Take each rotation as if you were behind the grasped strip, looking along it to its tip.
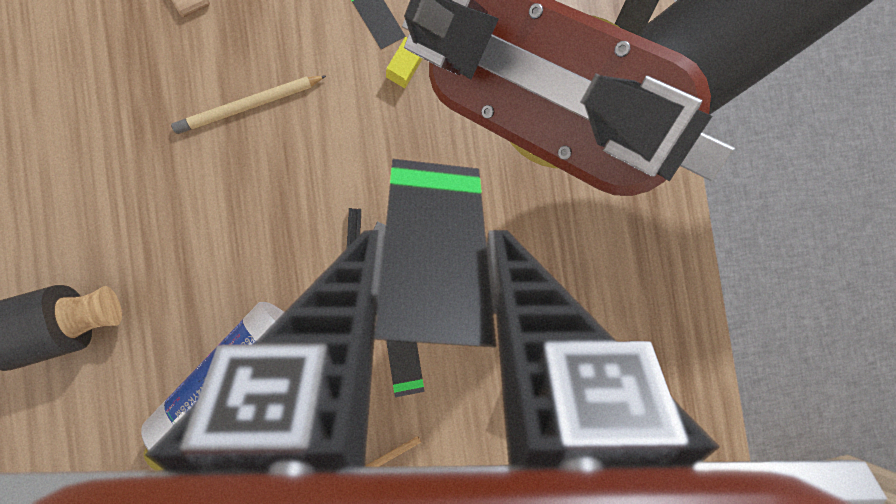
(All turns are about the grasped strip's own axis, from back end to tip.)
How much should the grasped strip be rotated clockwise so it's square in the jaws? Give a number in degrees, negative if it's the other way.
-8
